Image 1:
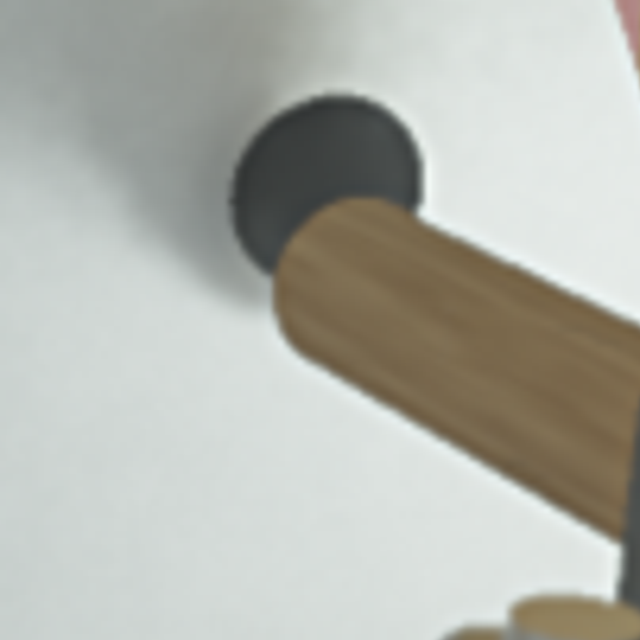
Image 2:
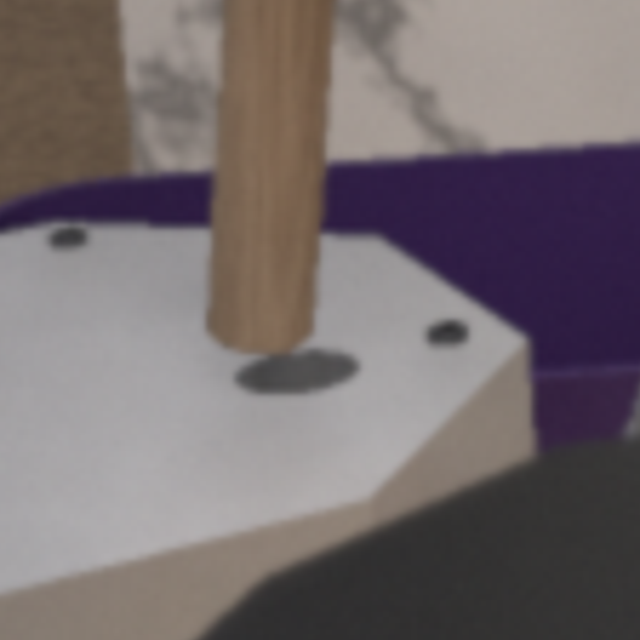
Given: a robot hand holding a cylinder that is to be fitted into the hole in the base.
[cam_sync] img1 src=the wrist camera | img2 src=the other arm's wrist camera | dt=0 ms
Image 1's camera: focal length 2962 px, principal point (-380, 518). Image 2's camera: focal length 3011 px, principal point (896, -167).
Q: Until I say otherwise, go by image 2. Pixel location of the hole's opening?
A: (297, 372)
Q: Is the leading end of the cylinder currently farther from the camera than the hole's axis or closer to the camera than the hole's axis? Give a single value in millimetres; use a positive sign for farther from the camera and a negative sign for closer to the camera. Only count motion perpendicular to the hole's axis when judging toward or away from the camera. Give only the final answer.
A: -2.1
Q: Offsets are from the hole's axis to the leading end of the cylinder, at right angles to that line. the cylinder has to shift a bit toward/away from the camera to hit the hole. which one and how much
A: away, 2.1 mm
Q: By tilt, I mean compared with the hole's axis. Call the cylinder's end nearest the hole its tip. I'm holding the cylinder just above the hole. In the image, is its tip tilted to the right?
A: No
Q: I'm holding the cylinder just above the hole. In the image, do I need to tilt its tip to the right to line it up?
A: Yes
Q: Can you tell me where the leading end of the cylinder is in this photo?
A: (260, 332)
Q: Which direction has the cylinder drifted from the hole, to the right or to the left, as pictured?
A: It has drifted to the left.
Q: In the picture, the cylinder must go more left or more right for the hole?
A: More right
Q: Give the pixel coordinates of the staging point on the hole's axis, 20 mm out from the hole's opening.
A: (282, 176)
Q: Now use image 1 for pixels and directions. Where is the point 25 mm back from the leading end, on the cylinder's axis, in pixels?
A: (597, 416)
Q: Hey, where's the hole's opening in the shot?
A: (327, 193)
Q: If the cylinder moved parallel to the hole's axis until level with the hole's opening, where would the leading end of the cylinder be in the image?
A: (316, 256)
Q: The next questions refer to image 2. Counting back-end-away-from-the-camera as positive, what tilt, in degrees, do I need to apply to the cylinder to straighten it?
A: 9 degrees
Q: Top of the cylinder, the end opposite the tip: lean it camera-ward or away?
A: Away
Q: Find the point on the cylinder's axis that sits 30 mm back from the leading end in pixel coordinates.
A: (277, 45)
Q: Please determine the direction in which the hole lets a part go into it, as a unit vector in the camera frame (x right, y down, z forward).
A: [0.04, 0.98, 0.19]
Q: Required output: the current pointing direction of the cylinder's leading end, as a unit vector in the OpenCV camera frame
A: [-0.12, 0.94, 0.31]
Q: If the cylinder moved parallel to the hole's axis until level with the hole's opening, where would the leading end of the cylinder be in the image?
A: (264, 383)
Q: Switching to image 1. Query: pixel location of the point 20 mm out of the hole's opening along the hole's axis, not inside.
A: (450, 290)
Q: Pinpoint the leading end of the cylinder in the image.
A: (345, 281)
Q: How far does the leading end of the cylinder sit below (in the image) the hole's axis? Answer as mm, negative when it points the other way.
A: 3.9
